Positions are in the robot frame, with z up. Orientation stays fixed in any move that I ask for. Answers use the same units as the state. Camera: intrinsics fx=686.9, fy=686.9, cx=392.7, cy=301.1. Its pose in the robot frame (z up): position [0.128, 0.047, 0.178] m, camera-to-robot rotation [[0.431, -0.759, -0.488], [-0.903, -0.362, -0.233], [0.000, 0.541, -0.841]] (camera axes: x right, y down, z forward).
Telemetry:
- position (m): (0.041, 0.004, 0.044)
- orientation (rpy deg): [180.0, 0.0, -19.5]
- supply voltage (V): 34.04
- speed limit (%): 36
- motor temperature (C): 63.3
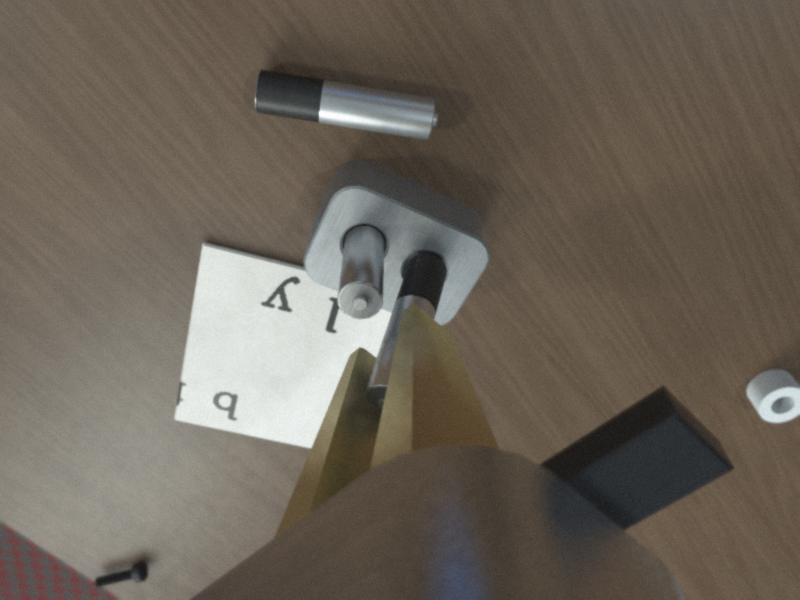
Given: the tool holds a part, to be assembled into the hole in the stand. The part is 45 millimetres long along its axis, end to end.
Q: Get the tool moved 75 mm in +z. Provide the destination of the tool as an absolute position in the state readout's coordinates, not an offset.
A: (0.041, 0.004, 0.119)
